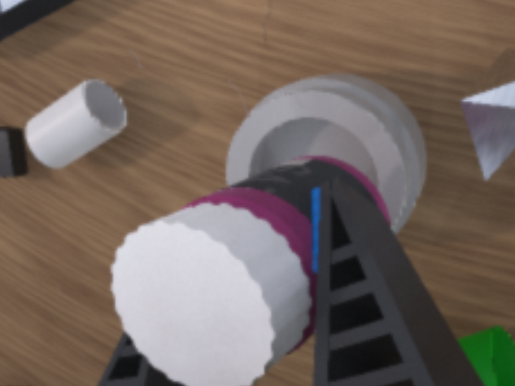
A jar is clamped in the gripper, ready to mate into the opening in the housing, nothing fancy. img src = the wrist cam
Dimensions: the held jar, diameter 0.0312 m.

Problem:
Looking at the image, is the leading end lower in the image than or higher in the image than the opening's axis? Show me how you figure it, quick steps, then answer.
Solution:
Leading end at (324,221), opening at (311,182)
Gap along the axis ≈ 16.2 mm
Pushed straight in, it lands at (343,200)
Its miss has a component of 16.0 px toward the bottom of the picture
Scale that way ≈ 3.84 px/mm
Offset = 16.0 / 3.84 = 4.2 mm
So: lower
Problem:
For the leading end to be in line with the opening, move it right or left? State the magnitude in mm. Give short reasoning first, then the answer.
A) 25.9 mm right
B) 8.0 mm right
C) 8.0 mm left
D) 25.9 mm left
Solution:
Leading end at (324,221), opening at (311,182)
Gap along the axis ≈ 16.2 mm
Pushed straight in, it lands at (343,200)
Its miss has a component of 32.2 px right
Scale that way ≈ 4.01 px/mm
Offset = 32.2 / 4.01 = 8.0 mm
So: C
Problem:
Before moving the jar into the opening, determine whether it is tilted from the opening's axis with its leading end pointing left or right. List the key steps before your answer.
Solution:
Leading end at (324,221)
50 mm back along its center line: (186,311)
If it were straight, that would be at (226,321)
The difference has a component of 42.2 px left
At about 6.32 px/mm, that's 42.2 / 6.32 = 6.7 mm
Its rear end leans asin(6.7 / 50) = 8° that way, so its leading end points right
So: right
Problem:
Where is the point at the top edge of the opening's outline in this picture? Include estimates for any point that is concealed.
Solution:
(311,117)
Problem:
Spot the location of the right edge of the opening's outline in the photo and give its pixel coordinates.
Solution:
(378,186)
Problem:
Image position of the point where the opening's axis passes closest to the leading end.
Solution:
(289,200)
